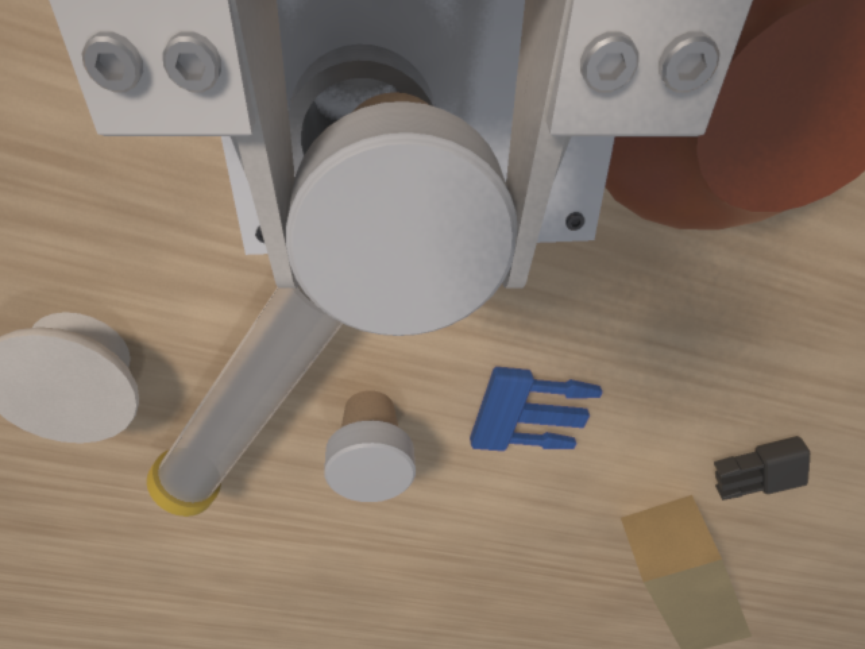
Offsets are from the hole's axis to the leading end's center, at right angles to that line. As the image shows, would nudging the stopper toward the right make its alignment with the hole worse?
Yes
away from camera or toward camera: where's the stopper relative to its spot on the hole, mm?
toward camera, 4 mm
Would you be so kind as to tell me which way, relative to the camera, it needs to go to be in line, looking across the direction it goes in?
Away from the camera
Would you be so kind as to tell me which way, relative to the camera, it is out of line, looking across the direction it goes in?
Toward the camera
